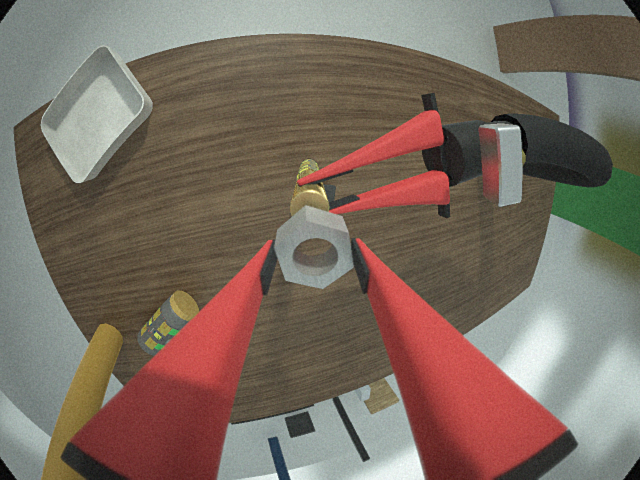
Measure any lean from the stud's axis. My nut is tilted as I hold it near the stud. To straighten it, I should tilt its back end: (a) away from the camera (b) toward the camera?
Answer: b
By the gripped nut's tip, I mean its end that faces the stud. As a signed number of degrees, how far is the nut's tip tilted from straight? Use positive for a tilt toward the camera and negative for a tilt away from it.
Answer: +5°
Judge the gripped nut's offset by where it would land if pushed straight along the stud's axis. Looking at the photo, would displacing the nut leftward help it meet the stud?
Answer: Yes
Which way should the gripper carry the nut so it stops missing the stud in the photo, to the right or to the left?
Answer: It should carry it to the left.
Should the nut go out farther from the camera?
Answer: No
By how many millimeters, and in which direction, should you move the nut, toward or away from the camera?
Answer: 16.7 mm toward the camera
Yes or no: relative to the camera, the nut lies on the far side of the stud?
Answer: Yes
